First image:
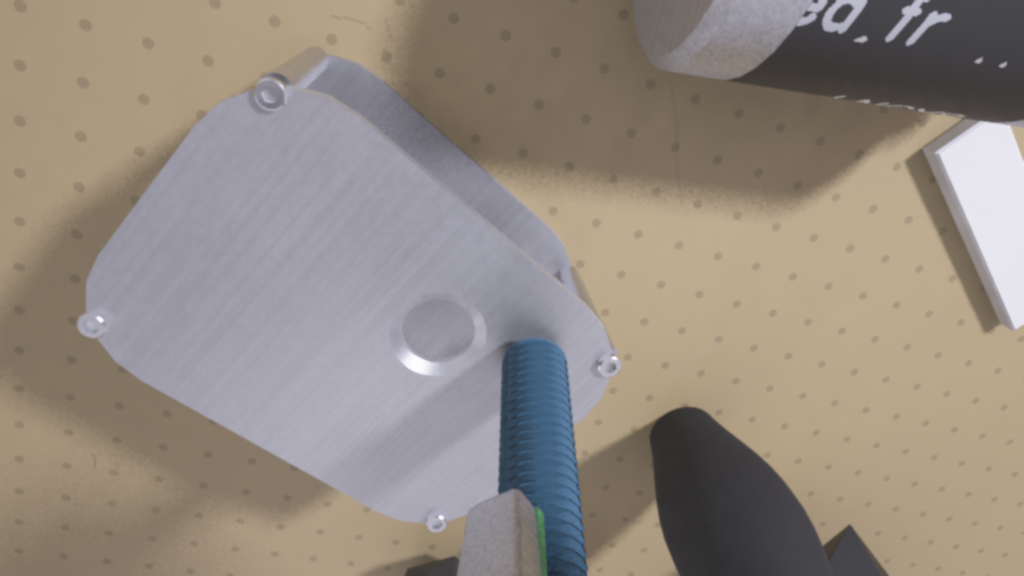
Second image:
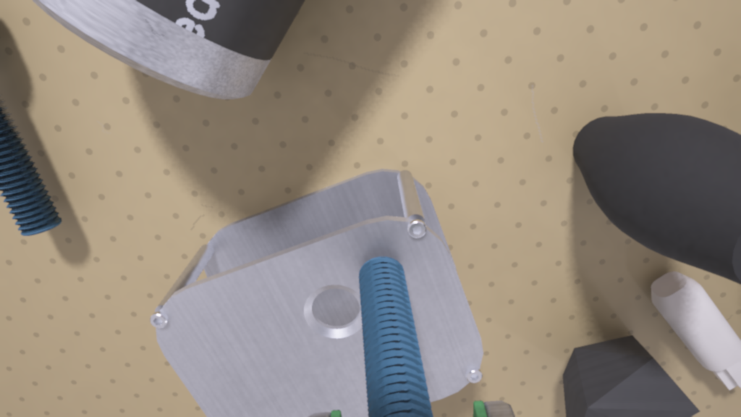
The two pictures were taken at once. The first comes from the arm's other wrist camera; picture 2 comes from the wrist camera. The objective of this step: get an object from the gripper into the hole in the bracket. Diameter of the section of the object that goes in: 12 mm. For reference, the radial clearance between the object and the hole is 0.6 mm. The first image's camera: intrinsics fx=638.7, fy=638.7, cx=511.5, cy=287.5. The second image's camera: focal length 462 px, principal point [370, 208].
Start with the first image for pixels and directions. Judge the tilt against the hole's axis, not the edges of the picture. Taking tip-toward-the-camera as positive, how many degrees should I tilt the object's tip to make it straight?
-6 degrees
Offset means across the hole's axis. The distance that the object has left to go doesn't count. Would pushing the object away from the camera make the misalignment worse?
Yes
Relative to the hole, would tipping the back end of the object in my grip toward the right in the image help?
Yes
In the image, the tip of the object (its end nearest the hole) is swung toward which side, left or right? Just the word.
right
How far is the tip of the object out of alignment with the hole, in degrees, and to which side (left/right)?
8 degrees, right
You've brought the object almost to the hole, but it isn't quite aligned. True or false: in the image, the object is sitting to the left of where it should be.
False
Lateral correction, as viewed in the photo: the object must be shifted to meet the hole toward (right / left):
Left
